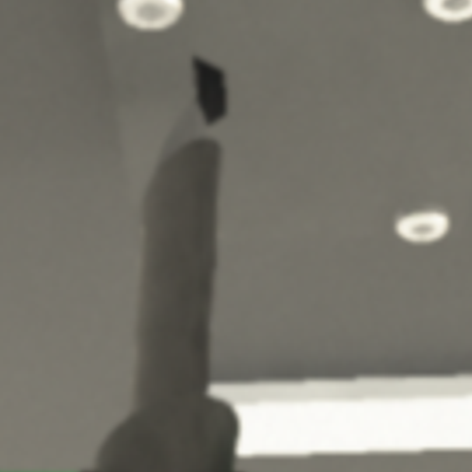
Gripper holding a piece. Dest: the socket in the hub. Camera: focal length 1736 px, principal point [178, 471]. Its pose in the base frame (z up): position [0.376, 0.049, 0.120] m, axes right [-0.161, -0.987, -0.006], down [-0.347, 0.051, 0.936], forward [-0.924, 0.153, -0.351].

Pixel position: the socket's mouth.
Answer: [211, 93]

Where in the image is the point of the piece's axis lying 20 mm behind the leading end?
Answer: [176, 267]

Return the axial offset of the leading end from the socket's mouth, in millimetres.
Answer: 3.5 mm

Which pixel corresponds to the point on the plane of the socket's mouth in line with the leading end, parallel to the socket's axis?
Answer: [184, 93]

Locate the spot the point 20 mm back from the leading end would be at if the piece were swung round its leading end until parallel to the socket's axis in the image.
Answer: [183, 283]

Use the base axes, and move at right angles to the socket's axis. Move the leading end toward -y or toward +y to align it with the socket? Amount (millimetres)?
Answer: -y, 2.8 mm

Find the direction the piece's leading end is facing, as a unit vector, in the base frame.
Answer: [-0.16, -0.01, -0.99]

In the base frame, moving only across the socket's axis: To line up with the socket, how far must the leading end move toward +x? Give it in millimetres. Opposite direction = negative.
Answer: -0.6

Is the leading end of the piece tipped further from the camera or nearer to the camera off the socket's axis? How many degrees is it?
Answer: Further, 9 degrees

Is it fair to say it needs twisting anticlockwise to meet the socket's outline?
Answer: Yes

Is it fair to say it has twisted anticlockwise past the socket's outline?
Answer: No

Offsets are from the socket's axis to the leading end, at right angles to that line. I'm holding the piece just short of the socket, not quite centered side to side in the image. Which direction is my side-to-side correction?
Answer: Rightward.

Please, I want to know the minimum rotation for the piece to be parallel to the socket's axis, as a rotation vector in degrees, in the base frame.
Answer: [1, -9, 0]

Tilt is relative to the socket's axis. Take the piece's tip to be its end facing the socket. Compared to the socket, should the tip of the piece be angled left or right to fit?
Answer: Left.

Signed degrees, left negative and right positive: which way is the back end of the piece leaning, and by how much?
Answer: -2°
